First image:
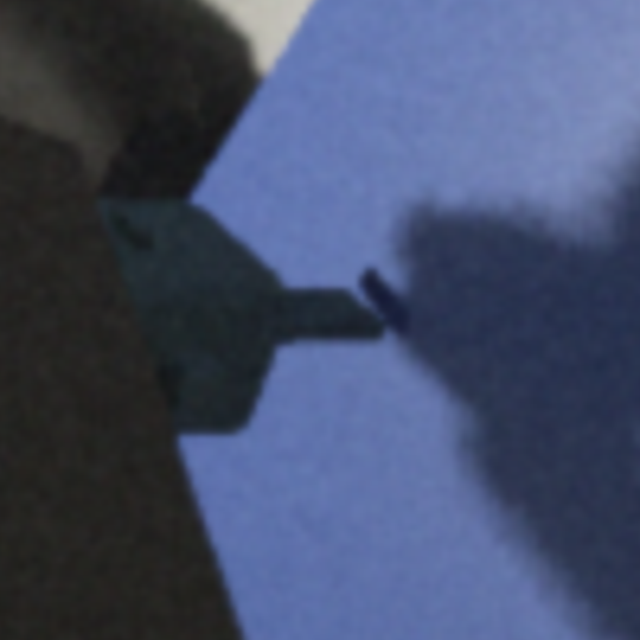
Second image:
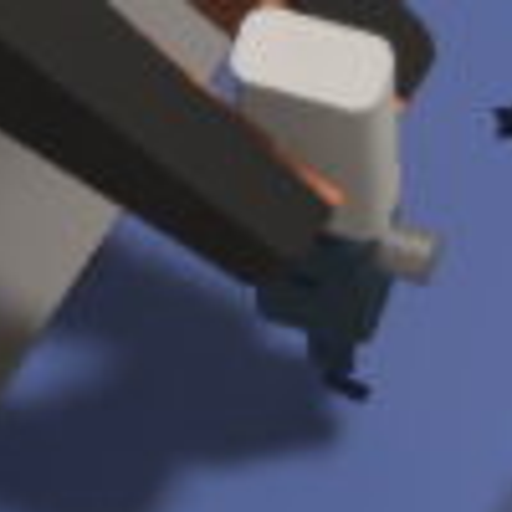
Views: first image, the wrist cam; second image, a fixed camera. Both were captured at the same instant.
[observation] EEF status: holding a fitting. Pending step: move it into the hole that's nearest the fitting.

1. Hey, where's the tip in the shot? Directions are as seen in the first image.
[363, 315]

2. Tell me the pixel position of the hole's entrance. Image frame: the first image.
[384, 301]

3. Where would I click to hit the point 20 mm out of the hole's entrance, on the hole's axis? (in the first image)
[126, 298]

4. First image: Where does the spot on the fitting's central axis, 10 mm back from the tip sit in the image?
[236, 315]

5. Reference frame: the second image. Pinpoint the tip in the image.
[333, 362]

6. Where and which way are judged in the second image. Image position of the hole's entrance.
[344, 385]

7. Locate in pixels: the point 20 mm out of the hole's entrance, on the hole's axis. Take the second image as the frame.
[335, 253]

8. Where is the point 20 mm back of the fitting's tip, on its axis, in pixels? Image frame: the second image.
[323, 229]

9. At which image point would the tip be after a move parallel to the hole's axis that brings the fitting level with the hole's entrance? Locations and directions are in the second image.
[334, 378]

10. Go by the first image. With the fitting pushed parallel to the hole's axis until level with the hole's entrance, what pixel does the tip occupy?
[394, 315]

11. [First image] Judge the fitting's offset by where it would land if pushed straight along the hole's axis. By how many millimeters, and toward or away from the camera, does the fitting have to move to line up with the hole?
1 mm away from the camera.

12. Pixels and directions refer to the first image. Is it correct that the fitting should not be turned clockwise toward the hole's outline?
No

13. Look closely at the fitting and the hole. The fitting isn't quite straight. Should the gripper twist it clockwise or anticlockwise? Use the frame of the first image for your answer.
clockwise

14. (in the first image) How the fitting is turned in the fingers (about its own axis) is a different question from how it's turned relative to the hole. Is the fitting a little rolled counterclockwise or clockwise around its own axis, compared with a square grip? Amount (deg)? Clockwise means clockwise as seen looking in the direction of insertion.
13 degrees counterclockwise

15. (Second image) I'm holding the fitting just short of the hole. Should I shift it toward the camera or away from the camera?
I should shift it toward the camera.

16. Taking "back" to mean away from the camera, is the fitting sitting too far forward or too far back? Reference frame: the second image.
too far back
